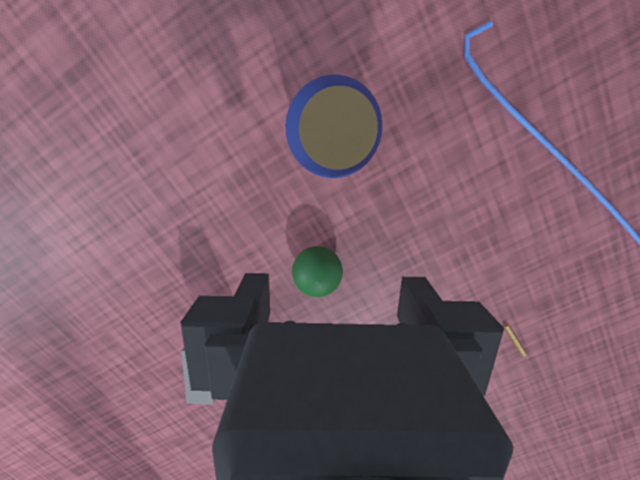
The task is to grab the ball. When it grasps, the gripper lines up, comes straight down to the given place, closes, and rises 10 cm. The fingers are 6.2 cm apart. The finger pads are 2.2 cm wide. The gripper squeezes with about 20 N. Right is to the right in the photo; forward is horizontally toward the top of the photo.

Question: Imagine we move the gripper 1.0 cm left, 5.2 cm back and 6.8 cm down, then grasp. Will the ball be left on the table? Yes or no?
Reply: Yes

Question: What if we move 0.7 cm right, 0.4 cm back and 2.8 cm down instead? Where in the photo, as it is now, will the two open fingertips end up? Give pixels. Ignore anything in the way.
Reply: [289, 273] and [397, 275]

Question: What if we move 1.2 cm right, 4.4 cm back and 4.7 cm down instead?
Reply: [302, 315] and [393, 317]

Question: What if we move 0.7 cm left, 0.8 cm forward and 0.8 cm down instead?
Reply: [257, 271] and [382, 273]

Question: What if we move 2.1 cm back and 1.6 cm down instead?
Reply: [276, 312] and [388, 314]
